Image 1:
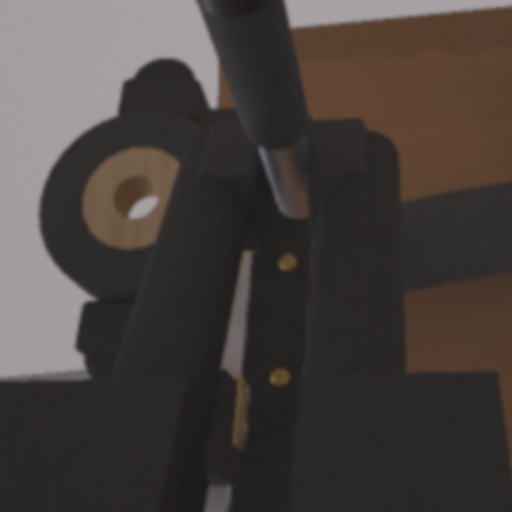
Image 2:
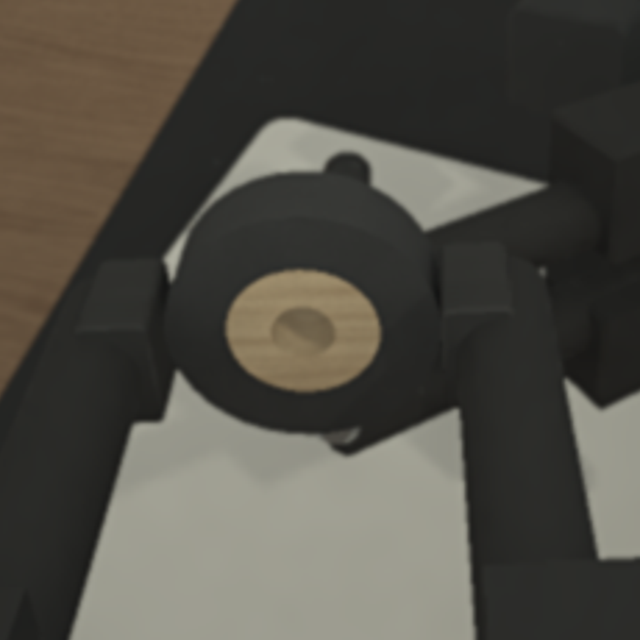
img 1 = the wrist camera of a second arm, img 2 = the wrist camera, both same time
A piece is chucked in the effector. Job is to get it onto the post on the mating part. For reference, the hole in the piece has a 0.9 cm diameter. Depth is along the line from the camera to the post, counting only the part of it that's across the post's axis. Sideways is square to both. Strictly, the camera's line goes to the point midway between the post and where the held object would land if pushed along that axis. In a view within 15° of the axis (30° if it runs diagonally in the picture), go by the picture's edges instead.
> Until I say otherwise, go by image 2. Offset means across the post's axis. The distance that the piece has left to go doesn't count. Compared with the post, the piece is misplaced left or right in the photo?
Left

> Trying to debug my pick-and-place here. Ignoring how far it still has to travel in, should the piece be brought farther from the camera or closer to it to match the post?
Farther
